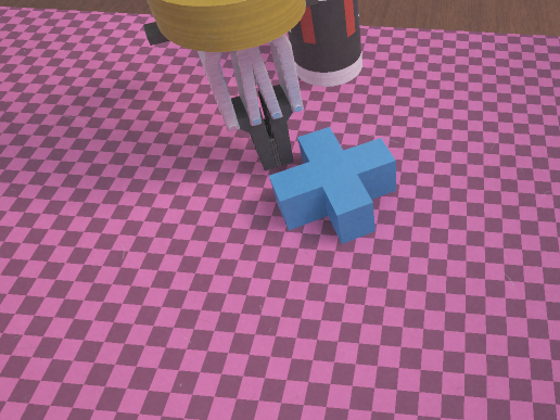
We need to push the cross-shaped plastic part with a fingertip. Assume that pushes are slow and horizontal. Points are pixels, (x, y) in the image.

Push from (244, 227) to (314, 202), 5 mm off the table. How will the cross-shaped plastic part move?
It slides along with almost no turn.
